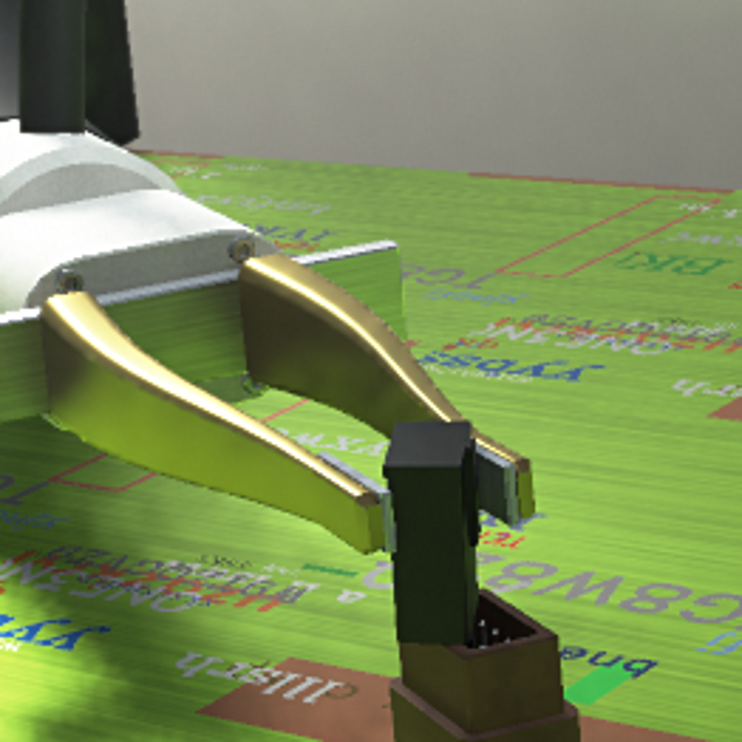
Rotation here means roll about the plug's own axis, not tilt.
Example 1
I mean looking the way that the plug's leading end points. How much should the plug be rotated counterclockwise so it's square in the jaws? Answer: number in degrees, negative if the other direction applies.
30.4
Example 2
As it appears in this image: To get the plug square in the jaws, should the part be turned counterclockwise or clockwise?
Counterclockwise
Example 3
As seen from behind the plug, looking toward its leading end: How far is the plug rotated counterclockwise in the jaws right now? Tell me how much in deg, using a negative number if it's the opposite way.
-30.4
